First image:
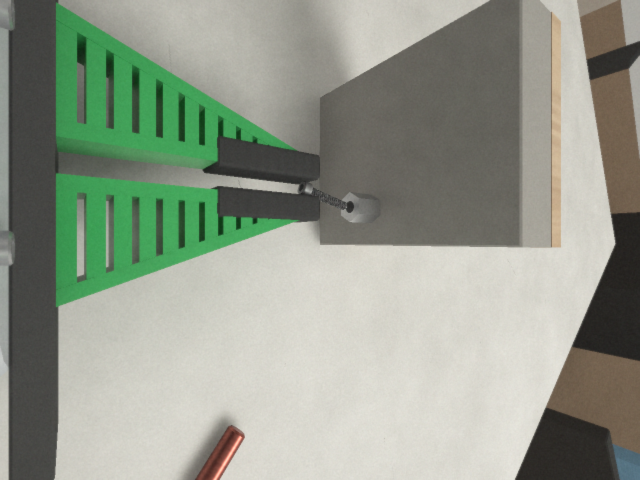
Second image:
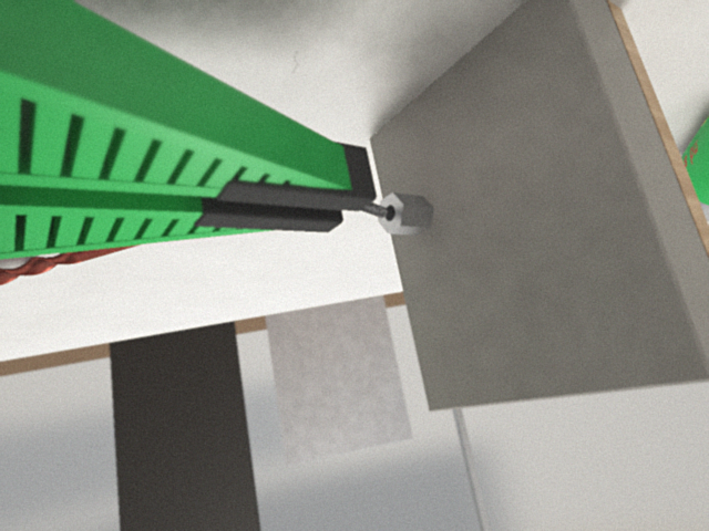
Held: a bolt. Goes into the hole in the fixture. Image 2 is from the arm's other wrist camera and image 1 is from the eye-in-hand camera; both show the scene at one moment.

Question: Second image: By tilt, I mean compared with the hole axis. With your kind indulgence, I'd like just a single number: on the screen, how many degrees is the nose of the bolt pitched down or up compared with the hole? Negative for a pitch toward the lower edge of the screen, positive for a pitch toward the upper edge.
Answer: -10°
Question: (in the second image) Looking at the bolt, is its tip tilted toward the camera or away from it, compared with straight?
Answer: away
